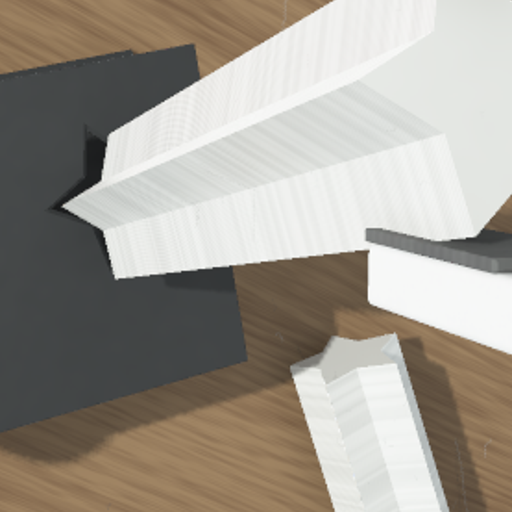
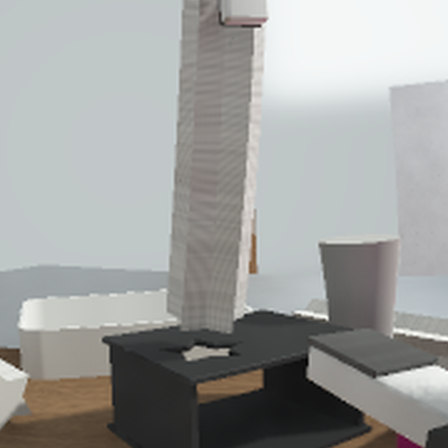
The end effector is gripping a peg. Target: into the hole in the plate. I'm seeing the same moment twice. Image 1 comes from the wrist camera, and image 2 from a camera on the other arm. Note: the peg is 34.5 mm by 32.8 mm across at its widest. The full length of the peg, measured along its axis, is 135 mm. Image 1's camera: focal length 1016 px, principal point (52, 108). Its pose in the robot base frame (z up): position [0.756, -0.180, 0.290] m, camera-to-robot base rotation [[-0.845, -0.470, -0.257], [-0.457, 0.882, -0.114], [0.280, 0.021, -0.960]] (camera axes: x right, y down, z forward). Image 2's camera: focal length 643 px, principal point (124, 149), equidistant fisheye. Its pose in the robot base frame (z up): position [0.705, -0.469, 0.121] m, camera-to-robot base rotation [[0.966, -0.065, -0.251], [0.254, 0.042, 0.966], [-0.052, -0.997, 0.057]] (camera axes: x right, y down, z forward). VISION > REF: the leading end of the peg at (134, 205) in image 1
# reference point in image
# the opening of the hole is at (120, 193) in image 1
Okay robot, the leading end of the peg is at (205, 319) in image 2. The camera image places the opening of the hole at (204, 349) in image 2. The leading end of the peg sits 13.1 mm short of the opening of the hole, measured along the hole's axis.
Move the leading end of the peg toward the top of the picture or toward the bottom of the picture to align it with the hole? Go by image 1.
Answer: Up
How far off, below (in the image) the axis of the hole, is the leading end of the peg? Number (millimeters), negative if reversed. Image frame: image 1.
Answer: 2
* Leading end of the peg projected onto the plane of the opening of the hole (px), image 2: (206, 348)
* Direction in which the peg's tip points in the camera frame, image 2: [-0.04, 0.99, 0.14]
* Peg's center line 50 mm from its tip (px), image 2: (214, 207)
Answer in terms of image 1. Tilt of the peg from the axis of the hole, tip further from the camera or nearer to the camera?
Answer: Further
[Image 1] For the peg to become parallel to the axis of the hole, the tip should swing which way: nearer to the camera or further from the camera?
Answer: Nearer
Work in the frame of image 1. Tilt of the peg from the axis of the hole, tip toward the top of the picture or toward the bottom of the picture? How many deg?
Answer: Down, 11 degrees
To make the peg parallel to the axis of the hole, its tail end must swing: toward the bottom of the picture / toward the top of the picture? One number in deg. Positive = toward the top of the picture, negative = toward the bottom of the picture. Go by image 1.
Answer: -11
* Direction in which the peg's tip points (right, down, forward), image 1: [-0.23, 0.19, 0.95]
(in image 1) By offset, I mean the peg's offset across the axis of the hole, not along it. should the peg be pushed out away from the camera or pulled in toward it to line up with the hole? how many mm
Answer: pushed out away from the camera, 1 mm
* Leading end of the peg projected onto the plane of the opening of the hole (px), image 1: (115, 199)
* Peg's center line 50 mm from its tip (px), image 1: (214, 178)
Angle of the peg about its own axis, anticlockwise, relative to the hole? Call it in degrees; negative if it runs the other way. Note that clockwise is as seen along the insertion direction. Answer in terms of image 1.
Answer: -12
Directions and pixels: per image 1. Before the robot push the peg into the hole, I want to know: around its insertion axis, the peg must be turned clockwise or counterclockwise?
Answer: Counterclockwise
